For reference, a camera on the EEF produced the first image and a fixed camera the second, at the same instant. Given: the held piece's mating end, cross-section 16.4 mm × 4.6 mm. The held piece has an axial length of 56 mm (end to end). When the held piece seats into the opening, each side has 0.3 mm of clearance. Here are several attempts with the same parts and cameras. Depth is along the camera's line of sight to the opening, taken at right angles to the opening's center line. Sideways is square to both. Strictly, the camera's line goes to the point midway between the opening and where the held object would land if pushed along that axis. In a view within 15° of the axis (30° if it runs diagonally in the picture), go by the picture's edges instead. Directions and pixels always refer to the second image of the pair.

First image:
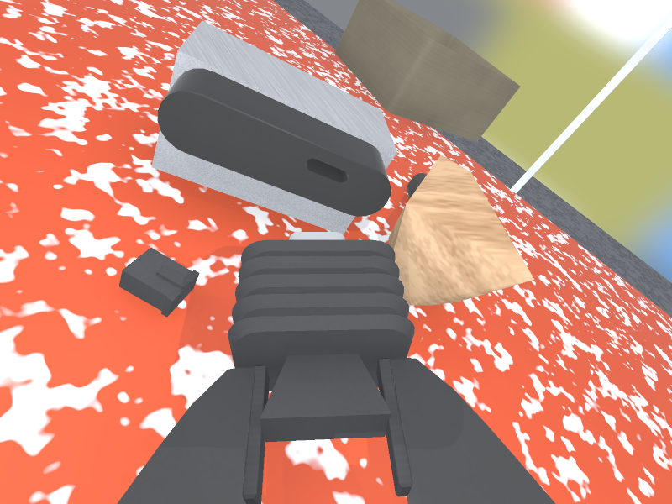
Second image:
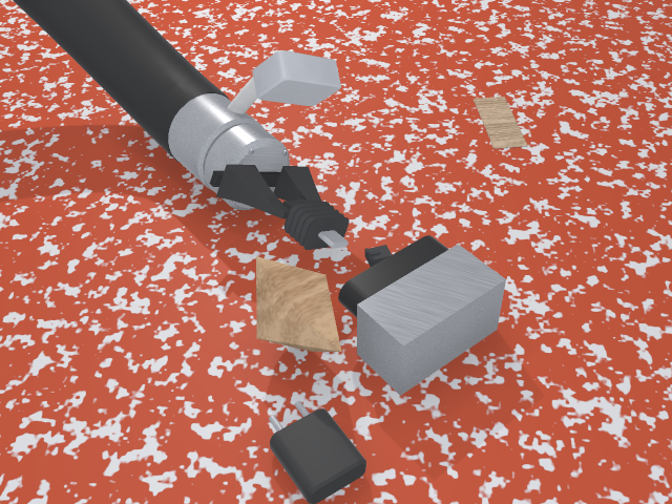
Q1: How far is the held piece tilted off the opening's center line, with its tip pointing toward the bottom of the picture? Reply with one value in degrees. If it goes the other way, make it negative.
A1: 0

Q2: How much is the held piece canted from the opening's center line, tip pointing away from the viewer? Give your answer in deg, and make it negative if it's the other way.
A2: 0

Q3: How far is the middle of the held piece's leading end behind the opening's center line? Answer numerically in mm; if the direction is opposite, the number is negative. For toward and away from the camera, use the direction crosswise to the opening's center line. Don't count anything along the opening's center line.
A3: +4

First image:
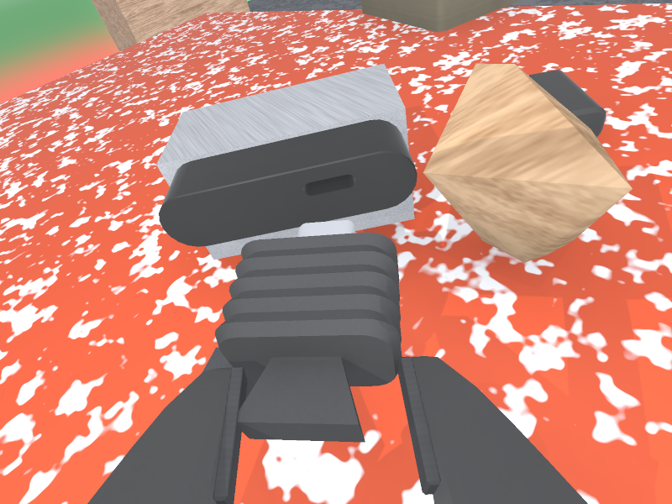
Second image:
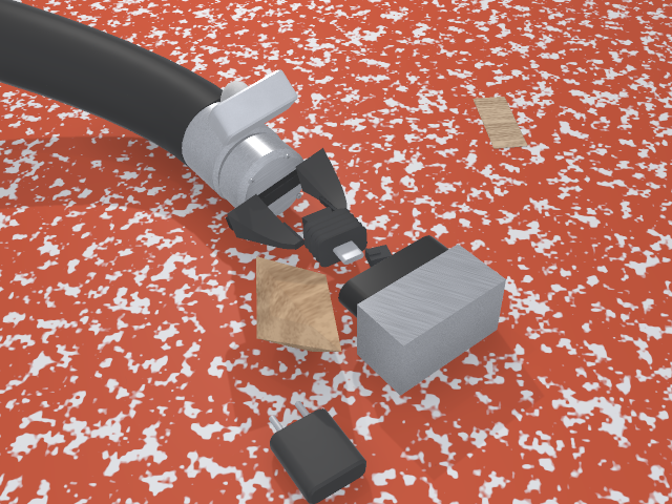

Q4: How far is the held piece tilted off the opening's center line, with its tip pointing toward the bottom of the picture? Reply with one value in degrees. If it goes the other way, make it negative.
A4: +6

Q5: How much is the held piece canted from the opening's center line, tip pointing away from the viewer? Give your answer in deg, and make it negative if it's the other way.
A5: -7

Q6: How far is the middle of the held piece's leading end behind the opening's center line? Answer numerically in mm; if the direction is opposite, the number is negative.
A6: +2

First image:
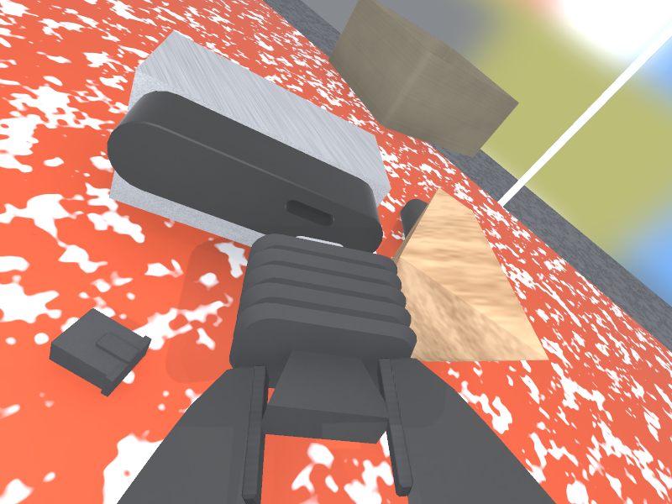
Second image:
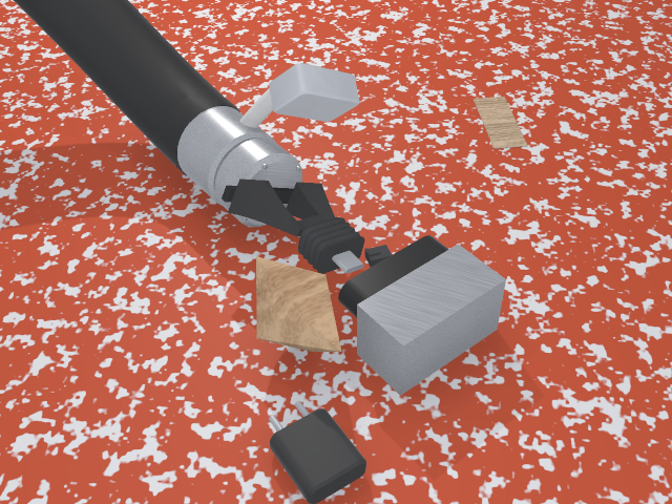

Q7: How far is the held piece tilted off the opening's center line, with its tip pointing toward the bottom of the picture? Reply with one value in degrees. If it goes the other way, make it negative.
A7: +4

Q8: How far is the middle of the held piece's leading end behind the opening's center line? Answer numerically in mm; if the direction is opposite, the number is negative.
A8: -1

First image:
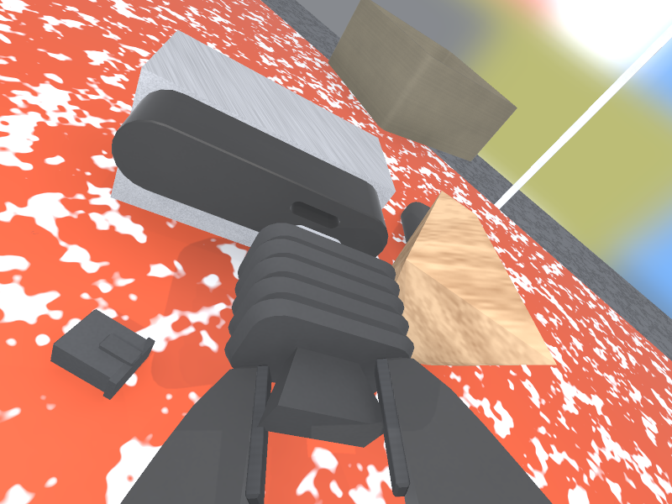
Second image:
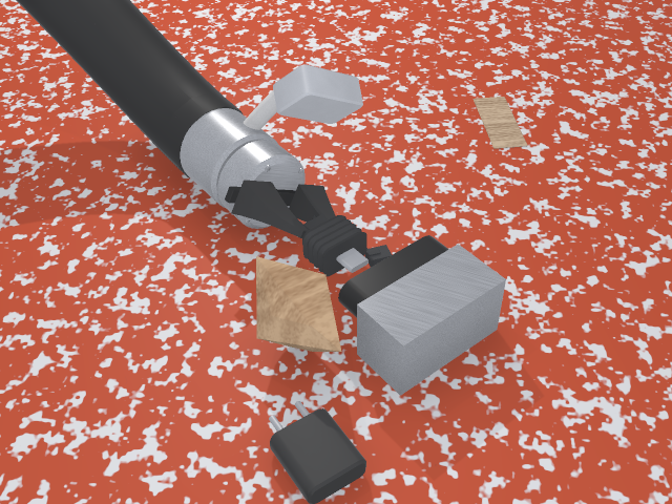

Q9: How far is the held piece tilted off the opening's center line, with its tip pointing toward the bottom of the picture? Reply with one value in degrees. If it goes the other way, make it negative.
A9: 0

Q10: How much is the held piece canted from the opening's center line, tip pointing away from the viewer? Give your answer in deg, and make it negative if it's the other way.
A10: 0

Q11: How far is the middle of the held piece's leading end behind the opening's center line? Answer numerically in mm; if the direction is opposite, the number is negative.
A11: 0

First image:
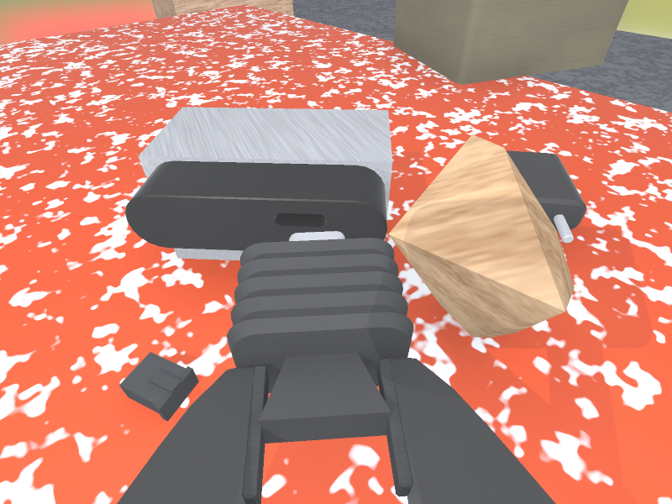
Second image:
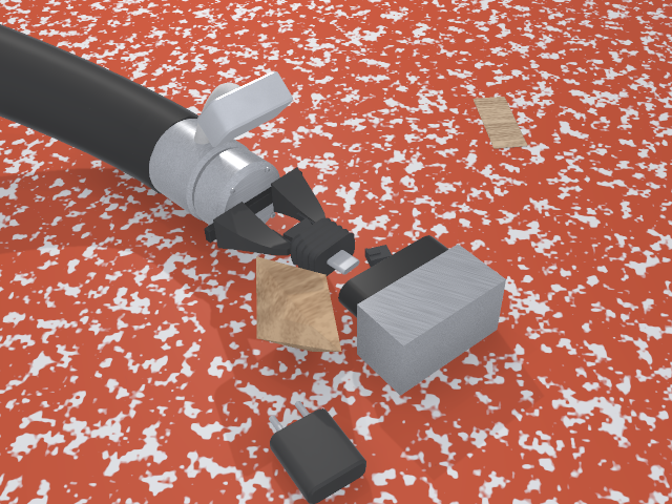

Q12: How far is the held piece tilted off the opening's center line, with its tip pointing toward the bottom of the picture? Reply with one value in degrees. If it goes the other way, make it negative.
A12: -6

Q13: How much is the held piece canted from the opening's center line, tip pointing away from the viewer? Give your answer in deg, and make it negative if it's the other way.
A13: +4

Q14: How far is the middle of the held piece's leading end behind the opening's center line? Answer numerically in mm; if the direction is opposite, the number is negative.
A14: -6
